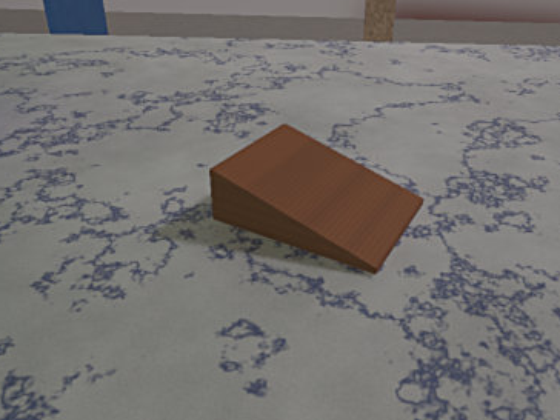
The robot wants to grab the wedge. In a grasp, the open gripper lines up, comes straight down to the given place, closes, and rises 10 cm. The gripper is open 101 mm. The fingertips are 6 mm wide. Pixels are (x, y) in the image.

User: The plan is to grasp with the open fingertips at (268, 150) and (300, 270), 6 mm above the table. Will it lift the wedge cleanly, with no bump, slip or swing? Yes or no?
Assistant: No
